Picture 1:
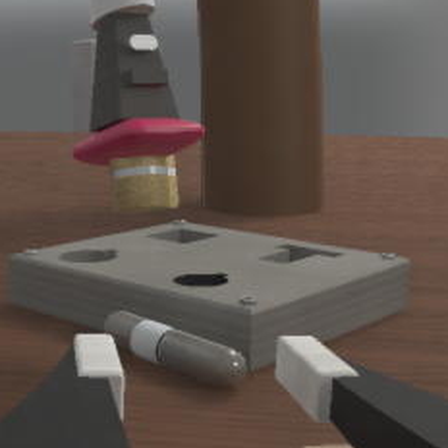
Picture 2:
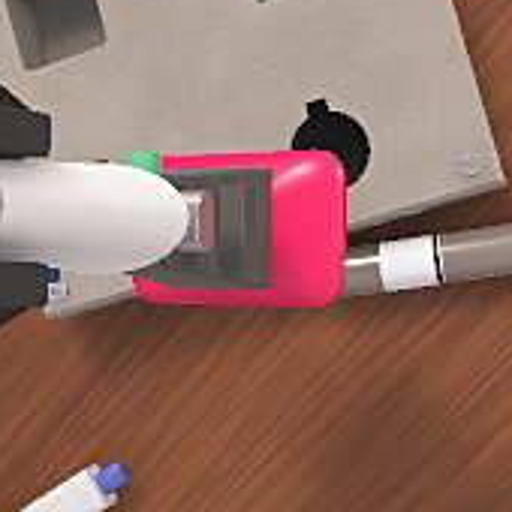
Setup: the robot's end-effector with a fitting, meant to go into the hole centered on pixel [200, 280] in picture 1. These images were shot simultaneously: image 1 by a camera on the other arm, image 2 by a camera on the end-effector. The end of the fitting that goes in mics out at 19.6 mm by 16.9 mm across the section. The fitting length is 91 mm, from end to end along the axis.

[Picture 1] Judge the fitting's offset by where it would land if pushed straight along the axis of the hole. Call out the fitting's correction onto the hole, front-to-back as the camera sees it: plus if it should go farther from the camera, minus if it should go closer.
+5 mm
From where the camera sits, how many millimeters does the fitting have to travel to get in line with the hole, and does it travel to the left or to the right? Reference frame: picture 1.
17 mm, to the right
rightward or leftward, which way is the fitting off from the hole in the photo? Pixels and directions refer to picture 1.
leftward
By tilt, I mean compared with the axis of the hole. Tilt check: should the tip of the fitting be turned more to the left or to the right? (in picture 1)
left
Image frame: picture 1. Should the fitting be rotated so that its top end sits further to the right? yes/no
yes
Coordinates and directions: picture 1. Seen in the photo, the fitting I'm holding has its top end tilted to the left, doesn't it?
Yes
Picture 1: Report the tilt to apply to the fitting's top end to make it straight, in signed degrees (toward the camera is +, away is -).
+14°
